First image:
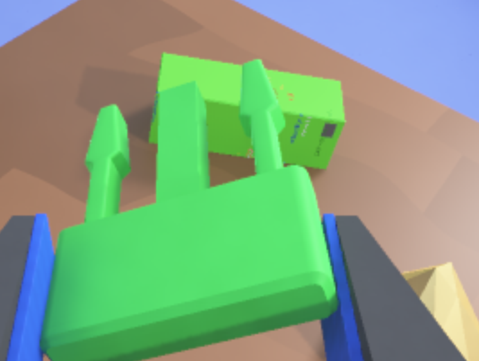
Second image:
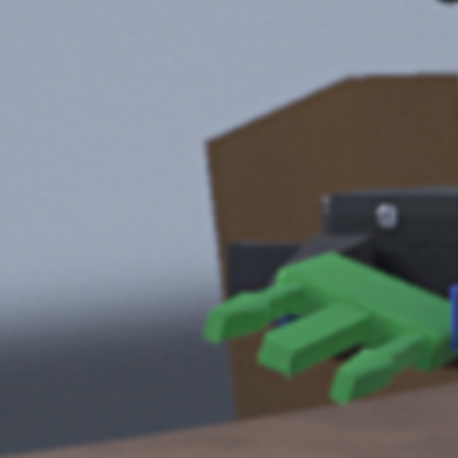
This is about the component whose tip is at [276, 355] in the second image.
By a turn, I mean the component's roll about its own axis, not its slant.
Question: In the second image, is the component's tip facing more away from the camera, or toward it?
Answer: toward

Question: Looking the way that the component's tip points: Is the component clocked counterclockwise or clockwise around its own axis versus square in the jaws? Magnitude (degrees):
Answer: 20° counterclockwise

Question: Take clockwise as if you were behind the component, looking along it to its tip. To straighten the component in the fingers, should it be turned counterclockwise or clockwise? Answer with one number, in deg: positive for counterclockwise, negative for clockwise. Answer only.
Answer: -20

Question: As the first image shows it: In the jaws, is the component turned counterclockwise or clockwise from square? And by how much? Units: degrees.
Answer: 20° counterclockwise

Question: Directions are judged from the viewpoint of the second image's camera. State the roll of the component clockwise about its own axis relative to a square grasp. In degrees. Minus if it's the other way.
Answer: +20
